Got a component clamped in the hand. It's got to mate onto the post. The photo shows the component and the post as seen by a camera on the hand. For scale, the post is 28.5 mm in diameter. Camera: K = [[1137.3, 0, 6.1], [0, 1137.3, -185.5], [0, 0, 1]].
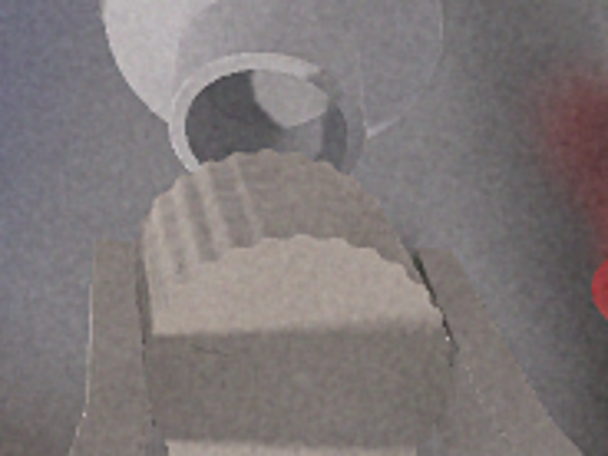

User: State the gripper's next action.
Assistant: Tilt the component's tail end 12.3 degrees left and 13.7 degrees to the far side, pivoting on its leading end. Then guide it straight on.
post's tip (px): [265, 134]
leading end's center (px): [261, 274]
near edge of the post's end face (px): [267, 58]
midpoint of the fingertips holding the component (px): [267, 285]
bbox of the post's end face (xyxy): [171, 58, 362, 205]
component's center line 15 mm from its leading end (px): [289, 353]
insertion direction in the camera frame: [0.22, -0.43, 0.88]

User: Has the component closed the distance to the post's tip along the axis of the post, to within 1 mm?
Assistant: no
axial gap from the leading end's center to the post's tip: 25.9 mm
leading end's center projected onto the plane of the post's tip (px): [265, 135]
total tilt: 18.4 degrees
